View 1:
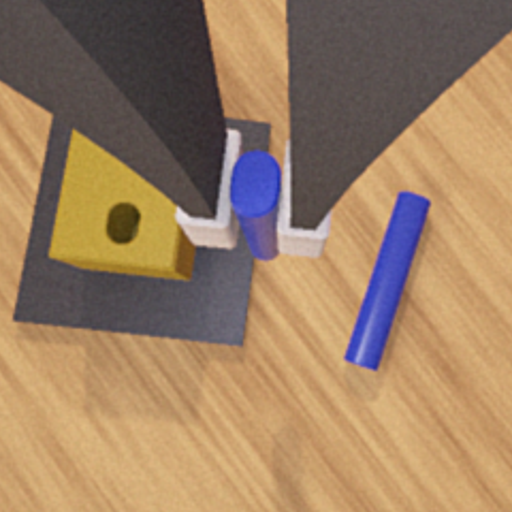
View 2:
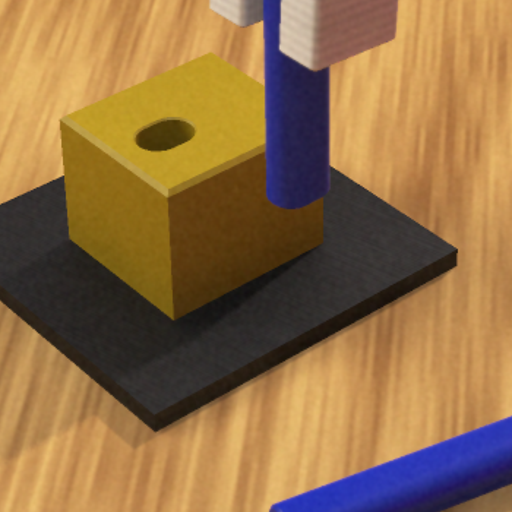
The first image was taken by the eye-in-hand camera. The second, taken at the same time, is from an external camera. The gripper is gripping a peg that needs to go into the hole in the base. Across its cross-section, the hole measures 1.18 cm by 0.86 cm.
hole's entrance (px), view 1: (123, 223)
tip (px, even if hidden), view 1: (267, 239)
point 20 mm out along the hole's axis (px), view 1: (100, 207)
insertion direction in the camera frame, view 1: [-0.07, 0.17, 0.98]
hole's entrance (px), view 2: (165, 133)
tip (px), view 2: (298, 193)
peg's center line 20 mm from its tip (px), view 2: (297, 94)
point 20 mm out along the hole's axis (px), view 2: (160, 41)
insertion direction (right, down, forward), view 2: [0.01, 0.83, 0.56]
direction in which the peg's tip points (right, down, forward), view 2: [0.01, 0.83, 0.56]
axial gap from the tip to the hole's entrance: 8.4 mm
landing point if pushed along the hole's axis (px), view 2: (298, 232)
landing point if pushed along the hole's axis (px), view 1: (268, 244)

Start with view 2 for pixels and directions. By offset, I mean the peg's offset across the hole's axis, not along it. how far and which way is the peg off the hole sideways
23.4 mm right

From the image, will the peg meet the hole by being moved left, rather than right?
Yes

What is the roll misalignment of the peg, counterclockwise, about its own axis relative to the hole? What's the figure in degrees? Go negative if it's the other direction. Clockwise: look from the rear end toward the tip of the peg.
+1

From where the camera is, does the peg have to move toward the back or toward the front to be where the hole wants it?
back
